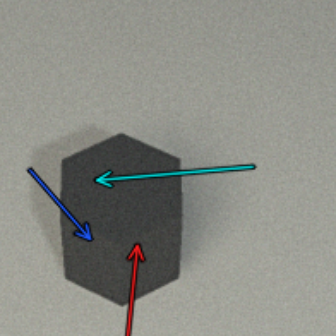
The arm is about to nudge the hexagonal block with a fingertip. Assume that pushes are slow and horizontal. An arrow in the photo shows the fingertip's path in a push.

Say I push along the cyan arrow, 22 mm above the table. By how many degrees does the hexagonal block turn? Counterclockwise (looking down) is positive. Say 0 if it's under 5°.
49
